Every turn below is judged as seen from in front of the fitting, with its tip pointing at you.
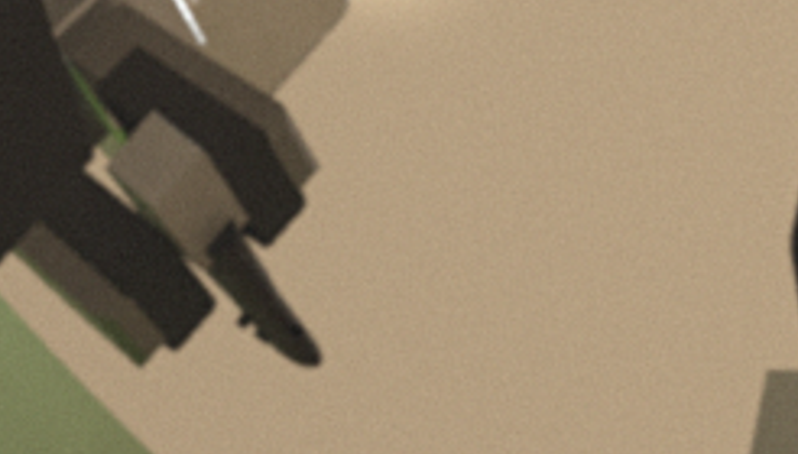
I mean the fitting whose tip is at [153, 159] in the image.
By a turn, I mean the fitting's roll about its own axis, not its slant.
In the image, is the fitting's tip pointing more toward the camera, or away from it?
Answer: toward
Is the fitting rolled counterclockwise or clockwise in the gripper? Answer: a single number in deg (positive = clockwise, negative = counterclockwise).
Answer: -1
